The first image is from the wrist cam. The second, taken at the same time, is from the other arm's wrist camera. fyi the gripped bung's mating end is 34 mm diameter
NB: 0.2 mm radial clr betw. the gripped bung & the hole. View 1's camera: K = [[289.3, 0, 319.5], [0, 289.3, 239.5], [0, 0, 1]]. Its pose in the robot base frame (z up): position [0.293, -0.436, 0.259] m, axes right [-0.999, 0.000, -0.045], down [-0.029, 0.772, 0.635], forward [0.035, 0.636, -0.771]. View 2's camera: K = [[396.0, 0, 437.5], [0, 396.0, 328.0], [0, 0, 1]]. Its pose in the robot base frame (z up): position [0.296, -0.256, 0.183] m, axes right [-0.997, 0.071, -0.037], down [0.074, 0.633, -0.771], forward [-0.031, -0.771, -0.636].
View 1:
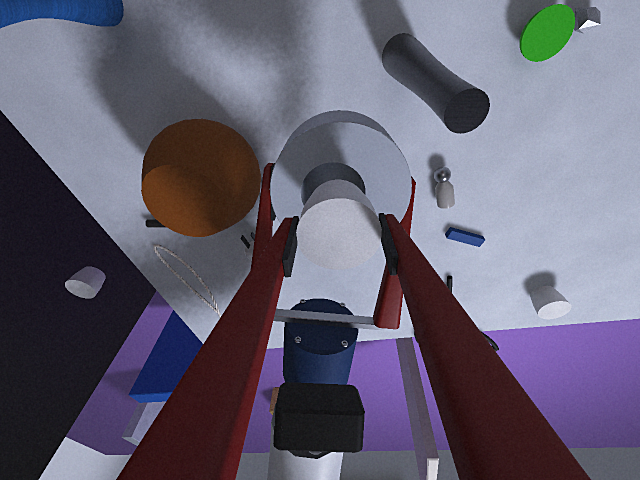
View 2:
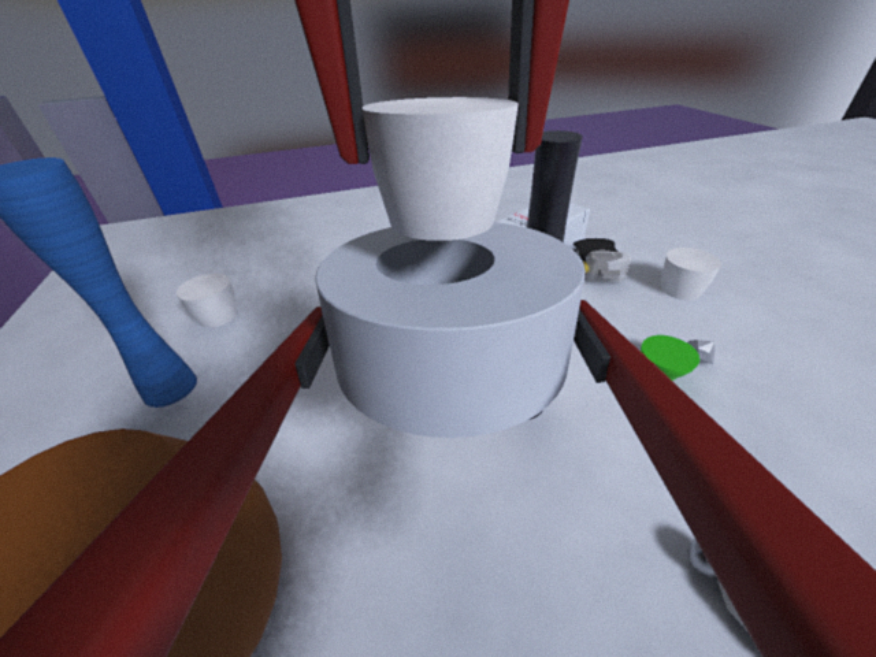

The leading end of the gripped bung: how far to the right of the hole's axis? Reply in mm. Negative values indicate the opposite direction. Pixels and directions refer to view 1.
+2.1
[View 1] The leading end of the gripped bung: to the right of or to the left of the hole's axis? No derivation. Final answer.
Right
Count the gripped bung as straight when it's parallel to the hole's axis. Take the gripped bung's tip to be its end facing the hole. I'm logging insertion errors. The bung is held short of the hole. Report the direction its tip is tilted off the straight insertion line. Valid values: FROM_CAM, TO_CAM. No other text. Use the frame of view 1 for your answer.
TO_CAM
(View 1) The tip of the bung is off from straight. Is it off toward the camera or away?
toward
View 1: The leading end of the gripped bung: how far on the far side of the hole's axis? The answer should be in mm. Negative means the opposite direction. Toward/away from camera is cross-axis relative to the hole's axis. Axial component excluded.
+1.4
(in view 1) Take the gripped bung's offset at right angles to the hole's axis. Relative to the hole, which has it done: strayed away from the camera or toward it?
away
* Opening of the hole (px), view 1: (332, 194)
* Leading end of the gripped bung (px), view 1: (337, 205)
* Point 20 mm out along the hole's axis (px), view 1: (333, 211)
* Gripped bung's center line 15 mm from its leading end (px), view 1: (338, 221)
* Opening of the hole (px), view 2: (435, 258)
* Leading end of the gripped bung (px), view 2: (441, 220)
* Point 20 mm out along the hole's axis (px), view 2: (432, 187)
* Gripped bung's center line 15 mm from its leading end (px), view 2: (440, 162)
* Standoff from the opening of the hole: 11.4 mm
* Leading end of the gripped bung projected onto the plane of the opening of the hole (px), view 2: (443, 260)
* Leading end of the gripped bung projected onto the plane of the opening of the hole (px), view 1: (336, 196)
